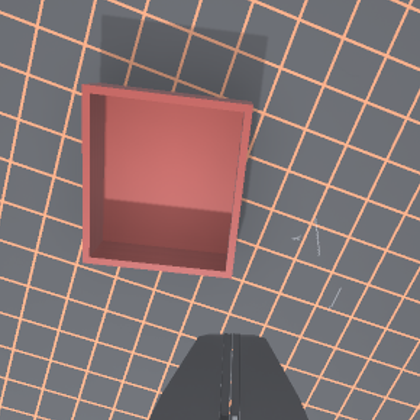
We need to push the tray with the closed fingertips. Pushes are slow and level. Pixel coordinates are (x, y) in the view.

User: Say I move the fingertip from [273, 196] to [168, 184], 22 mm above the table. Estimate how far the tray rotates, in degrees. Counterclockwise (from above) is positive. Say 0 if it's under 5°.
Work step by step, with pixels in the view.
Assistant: In the view, it goes mostly left.
The center of mass is at [168, 180]. Projected to the push's height, it's at [164, 185].
The push's line passes through the center of mass.
Pushing left, through the center of mass, slides it with almost no turn.
Answer: 0
